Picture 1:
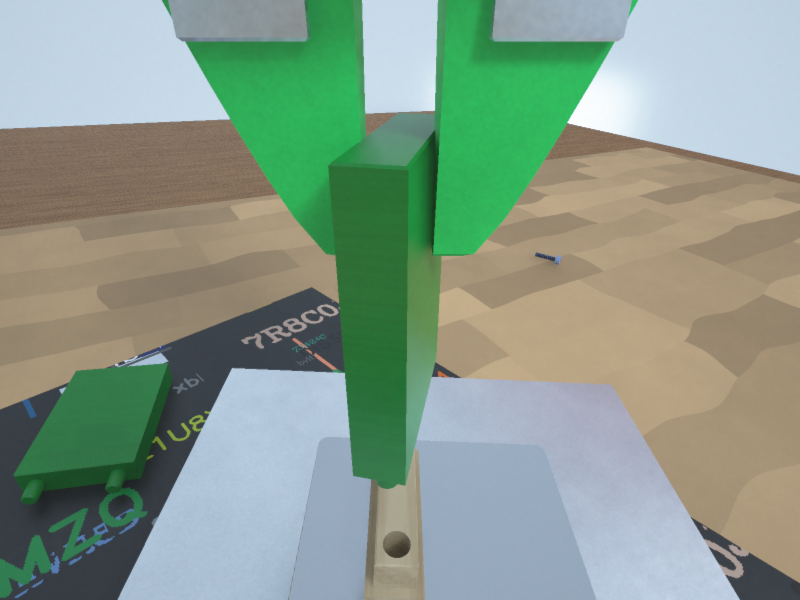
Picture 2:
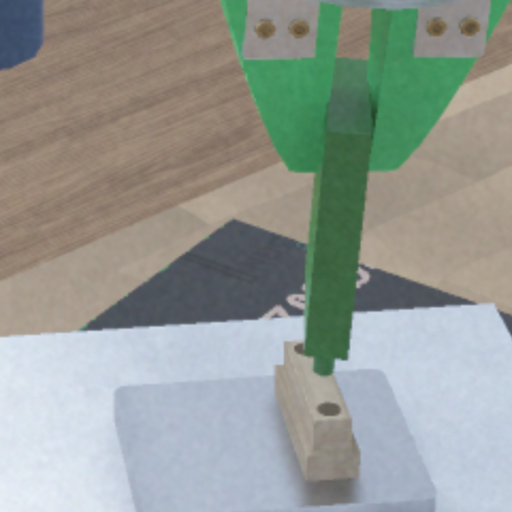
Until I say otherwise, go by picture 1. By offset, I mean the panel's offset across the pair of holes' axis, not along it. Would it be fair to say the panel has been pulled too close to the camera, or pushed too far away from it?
pushed
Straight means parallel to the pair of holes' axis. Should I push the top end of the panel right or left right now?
Right
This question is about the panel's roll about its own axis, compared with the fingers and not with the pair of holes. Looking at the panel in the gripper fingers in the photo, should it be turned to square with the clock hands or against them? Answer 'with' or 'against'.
against
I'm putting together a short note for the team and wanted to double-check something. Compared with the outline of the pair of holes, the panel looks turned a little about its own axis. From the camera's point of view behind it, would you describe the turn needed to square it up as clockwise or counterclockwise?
Counterclockwise
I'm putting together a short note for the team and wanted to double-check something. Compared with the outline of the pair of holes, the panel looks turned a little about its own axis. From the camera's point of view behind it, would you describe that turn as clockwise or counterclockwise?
Clockwise
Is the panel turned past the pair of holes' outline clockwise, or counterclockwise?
clockwise
